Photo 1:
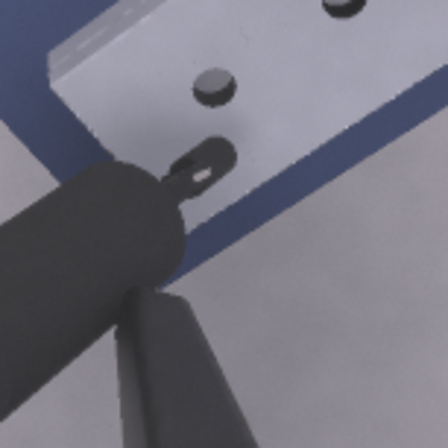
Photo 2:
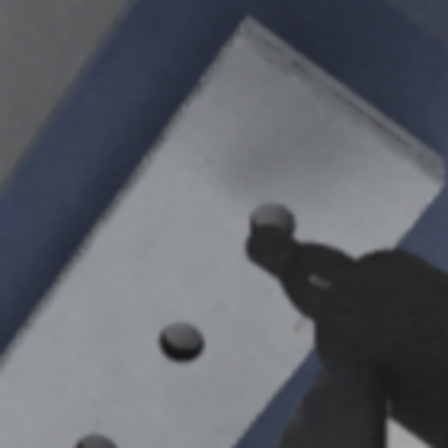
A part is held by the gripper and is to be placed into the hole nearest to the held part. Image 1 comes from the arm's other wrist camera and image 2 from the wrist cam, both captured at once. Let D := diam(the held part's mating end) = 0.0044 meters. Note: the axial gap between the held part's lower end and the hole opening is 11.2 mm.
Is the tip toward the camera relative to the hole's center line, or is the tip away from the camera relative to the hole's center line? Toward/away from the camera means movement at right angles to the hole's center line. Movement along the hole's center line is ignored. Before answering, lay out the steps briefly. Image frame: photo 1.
Photo 1: tip at (219, 154), hole at (214, 88)
Photo 2: tip at (263, 244), hole at (272, 224)
Let g be the gap along the axis, d the offset away from photo 1's camera, and s the offset to the right in photo 1
s ≈ -1.1 mm
In photo 1 it looks 7.0 mm out along the axis: 0.47 g + 0.88 d + 0.01 s = 7.0
In photo 2 it looks 2.1 mm out along the axis: 0.37 g - 0.68 d + 0.63 s = 2.1
Solving: g = 11.2 mm, d = 2.0 mm
=> Away

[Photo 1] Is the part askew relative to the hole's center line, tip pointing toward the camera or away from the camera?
Away

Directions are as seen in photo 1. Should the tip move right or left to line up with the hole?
Right
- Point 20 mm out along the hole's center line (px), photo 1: (236, 179)
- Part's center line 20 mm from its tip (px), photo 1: (132, 219)
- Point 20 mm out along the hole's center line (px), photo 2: (256, 299)
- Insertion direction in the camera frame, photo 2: [0.00, -0.45, 0.89]
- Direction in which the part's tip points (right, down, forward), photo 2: [-0.54, -0.38, 0.75]
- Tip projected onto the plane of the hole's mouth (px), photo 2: (272, 204)
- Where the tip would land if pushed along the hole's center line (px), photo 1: (208, 104)

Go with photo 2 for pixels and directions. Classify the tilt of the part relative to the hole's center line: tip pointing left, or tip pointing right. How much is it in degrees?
Left, 32°

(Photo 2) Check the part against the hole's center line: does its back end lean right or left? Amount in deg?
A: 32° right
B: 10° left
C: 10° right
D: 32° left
A
